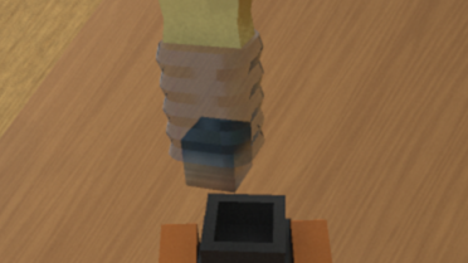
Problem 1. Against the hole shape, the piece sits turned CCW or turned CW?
CW
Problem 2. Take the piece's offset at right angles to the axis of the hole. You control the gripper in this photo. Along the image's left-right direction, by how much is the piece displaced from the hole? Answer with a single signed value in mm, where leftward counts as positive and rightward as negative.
+5 mm
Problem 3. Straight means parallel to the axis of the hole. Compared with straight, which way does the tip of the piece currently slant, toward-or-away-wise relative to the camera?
Toward the camera
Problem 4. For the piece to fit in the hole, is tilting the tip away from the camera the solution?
Yes
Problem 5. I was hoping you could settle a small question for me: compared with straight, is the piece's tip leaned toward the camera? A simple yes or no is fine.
Yes
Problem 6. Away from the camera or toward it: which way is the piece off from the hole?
away
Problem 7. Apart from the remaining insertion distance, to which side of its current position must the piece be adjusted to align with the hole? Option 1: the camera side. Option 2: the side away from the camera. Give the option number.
1
